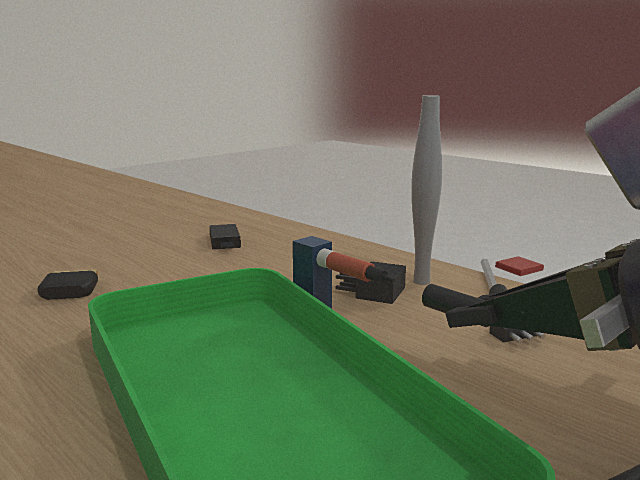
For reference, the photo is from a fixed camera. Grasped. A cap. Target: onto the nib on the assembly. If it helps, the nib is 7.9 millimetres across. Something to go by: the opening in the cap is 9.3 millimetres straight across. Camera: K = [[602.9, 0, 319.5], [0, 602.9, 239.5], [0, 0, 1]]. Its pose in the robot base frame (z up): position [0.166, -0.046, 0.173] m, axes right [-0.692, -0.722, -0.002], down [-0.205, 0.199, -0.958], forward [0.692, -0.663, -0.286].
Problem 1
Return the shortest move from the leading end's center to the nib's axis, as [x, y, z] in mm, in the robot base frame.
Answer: [0.0, -3.8, 0.0]
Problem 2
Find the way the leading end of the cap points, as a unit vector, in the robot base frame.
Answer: [1.00, 0.00, 0.00]
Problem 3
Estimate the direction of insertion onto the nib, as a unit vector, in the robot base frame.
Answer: [1.00, 0.00, 0.00]
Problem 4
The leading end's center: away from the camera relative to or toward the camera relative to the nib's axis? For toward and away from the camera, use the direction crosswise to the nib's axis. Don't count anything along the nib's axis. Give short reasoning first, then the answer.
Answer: Leading end at (428, 294), nib at (393, 280)
Gap along the axis ≈ 26.6 mm
Pushed straight on, it lands at (389, 282)
Its miss has a component of 3.7 px toward the camera
Scale that way ≈ 1.07 px/mm
Offset = 3.7 / 1.07 = 3.5 mm
So: Toward
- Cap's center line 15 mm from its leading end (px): (452, 302)
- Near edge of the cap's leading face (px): (422, 292)
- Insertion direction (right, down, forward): [-0.69, -0.21, 0.69]
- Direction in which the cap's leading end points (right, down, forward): [-0.69, -0.21, 0.69]
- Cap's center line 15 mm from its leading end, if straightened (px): (452, 302)
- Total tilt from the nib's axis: 0°
